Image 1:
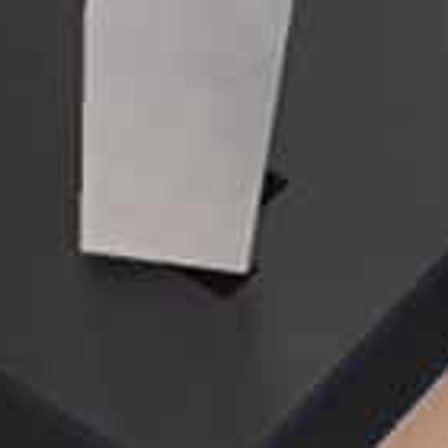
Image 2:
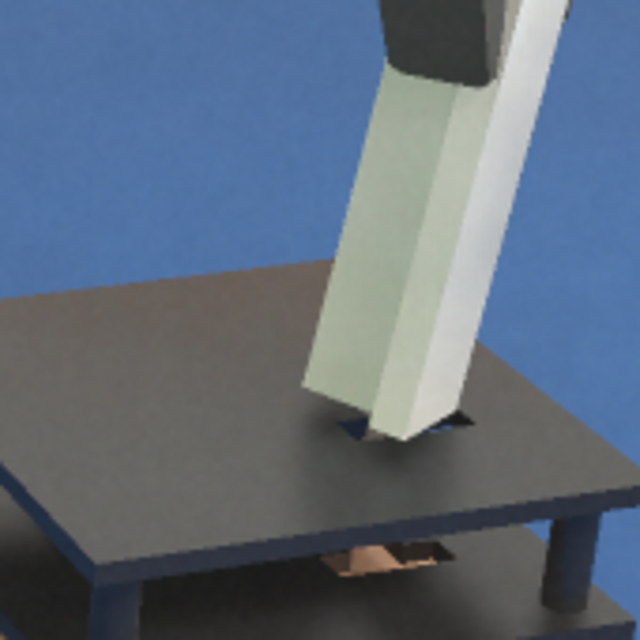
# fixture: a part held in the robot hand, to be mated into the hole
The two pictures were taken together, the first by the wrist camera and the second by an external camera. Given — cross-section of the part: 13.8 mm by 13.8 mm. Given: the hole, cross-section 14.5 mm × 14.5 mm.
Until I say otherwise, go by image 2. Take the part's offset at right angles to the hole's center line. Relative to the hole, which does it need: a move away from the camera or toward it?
away
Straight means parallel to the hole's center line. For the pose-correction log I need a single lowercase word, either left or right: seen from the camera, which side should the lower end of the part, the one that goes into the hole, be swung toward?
right
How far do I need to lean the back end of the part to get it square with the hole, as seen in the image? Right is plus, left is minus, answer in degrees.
-7°
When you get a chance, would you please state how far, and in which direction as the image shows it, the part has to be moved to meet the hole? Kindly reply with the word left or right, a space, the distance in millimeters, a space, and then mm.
right 1.3 mm
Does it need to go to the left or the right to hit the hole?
right
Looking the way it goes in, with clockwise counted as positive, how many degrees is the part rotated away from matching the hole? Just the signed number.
-36
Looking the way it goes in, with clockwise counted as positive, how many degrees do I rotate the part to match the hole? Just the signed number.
+36
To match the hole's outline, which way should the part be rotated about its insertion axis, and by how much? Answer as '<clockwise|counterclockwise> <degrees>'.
clockwise 36
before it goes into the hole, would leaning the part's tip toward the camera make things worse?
yes
